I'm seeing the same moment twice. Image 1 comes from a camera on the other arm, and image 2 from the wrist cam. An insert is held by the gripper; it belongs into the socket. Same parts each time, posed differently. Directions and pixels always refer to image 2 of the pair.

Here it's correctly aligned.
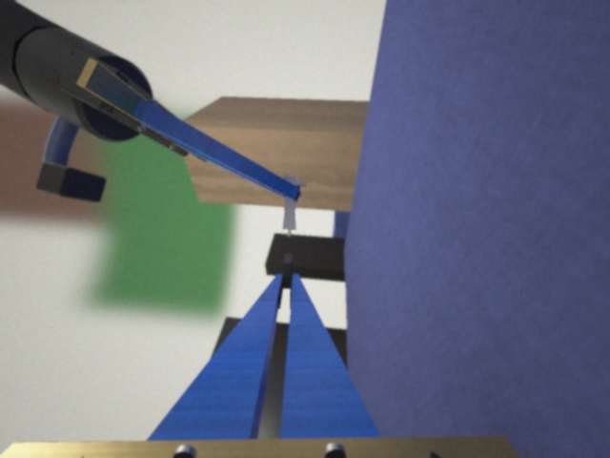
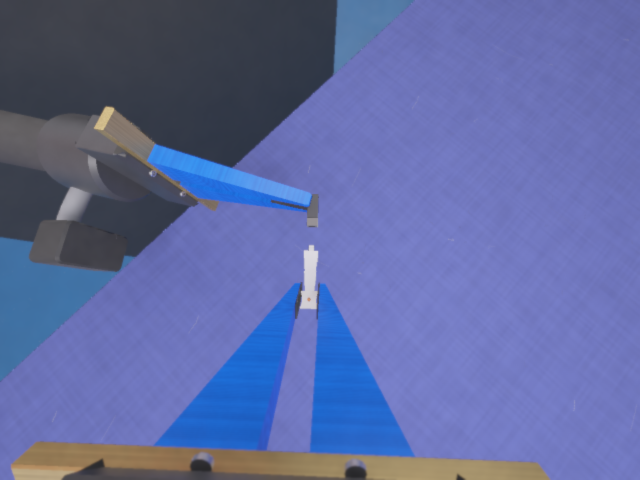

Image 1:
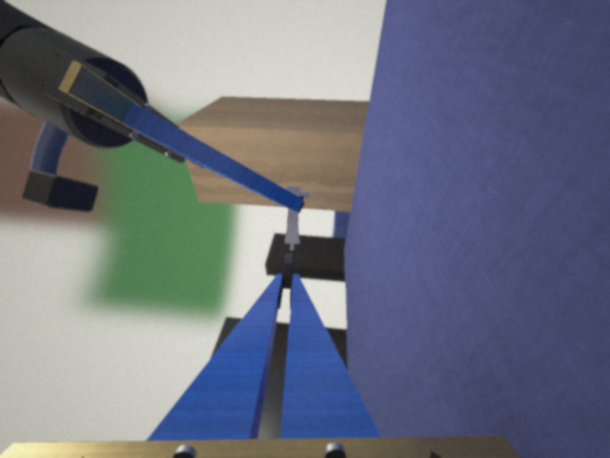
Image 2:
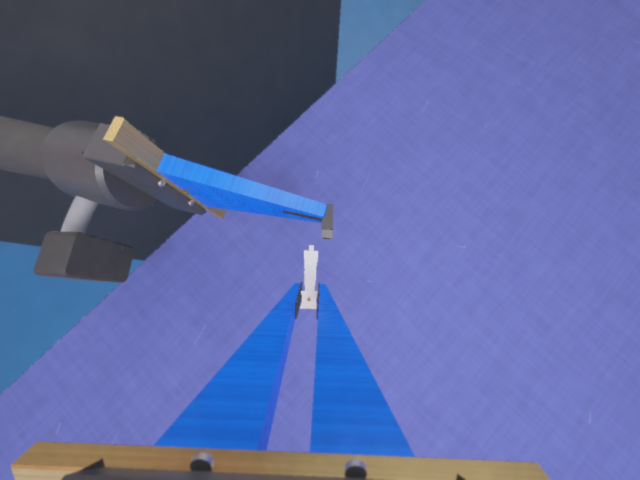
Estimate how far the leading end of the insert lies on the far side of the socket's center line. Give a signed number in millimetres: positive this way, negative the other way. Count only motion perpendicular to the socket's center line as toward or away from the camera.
3.9
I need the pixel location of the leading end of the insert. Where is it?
(311, 245)

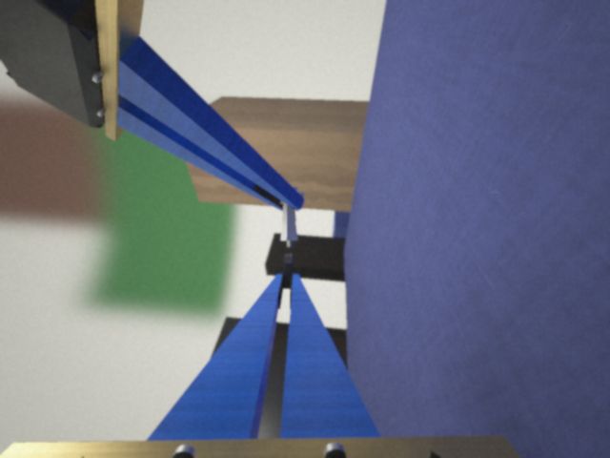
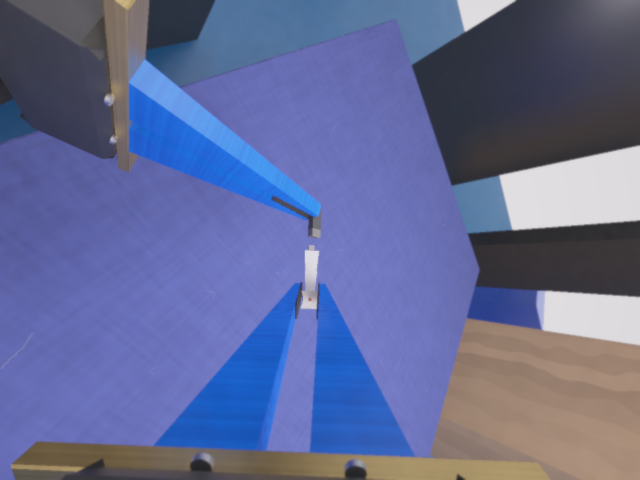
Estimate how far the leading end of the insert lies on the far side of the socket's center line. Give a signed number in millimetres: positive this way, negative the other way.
-0.7
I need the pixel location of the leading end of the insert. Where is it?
(311, 245)
